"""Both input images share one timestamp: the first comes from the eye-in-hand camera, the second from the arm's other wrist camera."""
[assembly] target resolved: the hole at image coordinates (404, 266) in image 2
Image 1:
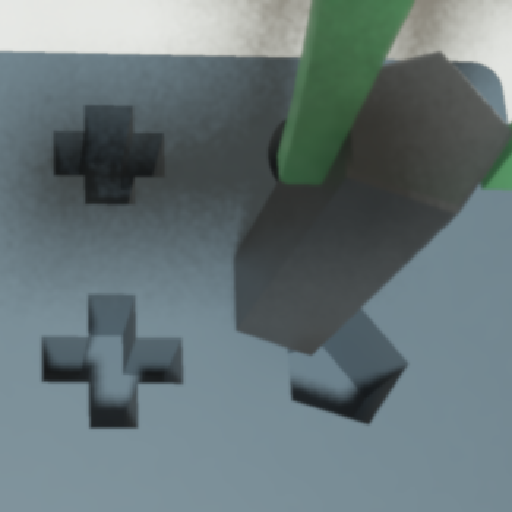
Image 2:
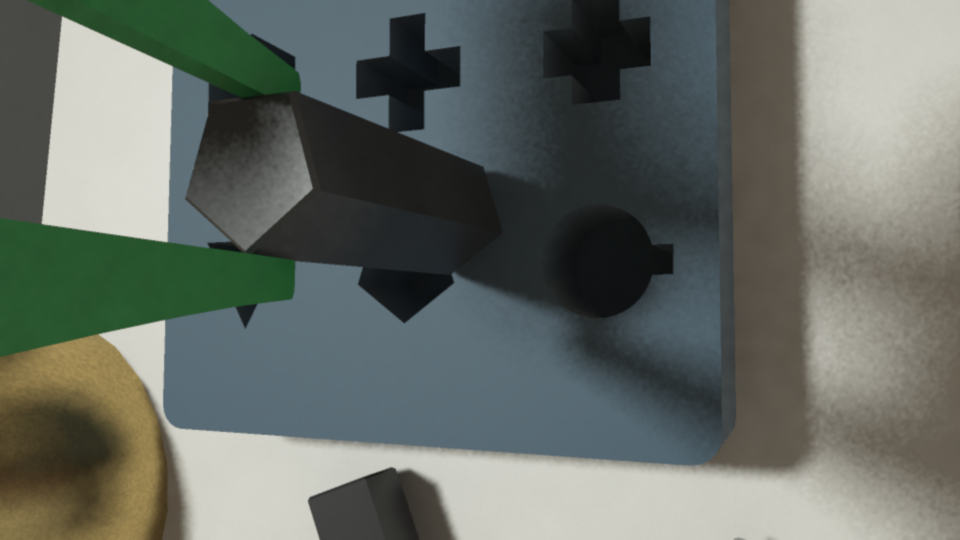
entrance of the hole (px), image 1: x=342, y=362
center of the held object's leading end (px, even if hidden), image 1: x=286, y=297
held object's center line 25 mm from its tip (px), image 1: x=324, y=249
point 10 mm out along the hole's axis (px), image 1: x=358, y=347
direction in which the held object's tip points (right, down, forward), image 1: [-0.05, 0.29, 0.96]
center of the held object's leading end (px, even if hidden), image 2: x=452, y=216
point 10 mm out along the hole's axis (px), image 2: x=383, y=263
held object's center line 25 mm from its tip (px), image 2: x=397, y=203
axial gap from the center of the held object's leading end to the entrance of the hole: 2 mm
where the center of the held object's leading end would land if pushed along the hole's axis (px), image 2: x=456, y=217
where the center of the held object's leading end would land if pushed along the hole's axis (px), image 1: x=284, y=300
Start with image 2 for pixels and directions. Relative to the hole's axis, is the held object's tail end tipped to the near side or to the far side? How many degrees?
1° to the far side
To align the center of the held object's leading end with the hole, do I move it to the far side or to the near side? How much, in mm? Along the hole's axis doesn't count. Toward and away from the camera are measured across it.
11 mm to the far side
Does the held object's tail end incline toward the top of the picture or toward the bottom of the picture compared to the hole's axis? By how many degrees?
1° down
